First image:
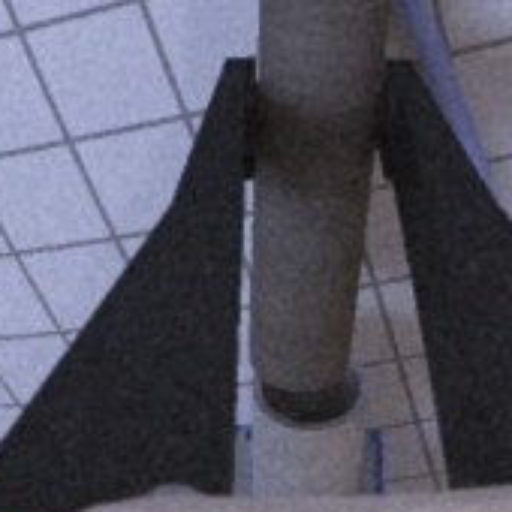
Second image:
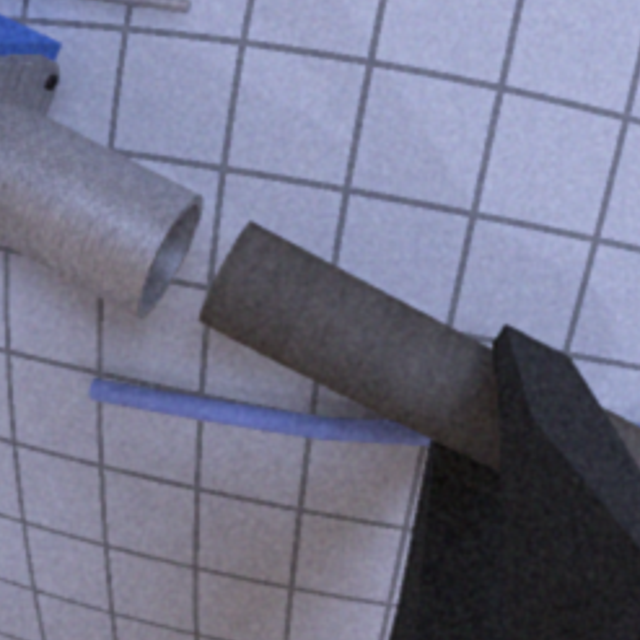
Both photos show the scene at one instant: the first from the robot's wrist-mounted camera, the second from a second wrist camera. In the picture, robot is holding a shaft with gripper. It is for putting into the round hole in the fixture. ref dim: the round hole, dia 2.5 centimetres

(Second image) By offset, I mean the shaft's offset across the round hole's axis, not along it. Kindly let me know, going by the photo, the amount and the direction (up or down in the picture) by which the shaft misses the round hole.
Up, 3 mm

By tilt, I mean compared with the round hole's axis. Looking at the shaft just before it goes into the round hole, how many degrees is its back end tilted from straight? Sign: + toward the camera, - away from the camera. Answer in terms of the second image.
-2.0°

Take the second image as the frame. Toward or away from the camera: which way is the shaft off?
Toward the camera

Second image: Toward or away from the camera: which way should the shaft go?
Away from the camera
